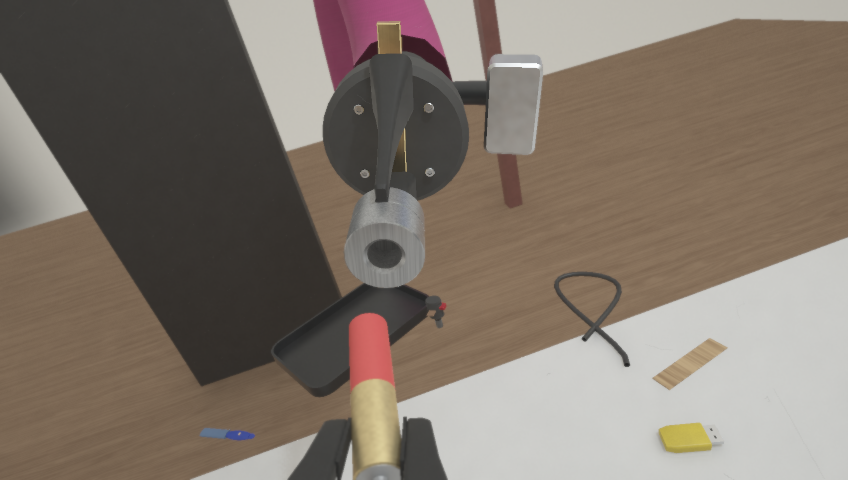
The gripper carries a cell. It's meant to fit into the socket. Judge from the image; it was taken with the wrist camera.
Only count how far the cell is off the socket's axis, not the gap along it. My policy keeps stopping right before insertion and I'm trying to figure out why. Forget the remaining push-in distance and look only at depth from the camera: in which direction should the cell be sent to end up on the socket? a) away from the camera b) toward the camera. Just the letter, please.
b

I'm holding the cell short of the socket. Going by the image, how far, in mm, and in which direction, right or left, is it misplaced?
2.2 mm, left

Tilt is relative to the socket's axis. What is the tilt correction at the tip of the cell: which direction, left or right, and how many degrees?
Right, 8°
